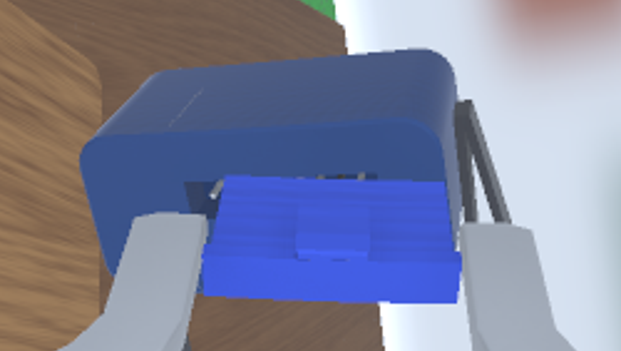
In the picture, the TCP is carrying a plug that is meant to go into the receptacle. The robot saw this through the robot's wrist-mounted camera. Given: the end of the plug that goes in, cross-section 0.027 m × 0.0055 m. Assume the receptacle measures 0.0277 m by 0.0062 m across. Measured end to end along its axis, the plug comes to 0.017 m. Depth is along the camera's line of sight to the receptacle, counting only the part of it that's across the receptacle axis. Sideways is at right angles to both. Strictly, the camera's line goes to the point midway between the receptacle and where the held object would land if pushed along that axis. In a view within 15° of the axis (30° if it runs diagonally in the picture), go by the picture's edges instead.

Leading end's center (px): (334, 195)
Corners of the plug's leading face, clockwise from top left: (225, 173), (444, 180), (440, 215), (226, 209)
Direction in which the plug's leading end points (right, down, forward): [0.06, -0.35, 0.93]
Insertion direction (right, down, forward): [0.22, -0.24, 0.95]
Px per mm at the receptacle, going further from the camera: 6.1
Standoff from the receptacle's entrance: 10.2 mm
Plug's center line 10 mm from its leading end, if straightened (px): (318, 236)
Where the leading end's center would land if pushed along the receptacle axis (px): (347, 160)
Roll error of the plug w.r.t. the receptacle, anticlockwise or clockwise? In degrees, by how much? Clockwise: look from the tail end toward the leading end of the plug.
11 degrees clockwise
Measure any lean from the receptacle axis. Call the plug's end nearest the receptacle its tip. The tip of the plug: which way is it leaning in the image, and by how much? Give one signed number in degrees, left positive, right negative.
11°
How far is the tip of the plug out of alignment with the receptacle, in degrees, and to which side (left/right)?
11 degrees, left
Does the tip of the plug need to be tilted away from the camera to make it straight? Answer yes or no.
yes
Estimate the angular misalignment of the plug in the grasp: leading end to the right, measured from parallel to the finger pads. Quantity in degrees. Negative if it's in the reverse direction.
0
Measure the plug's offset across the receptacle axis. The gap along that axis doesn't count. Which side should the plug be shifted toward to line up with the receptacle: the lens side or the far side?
the far side
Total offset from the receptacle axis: 11.4 mm
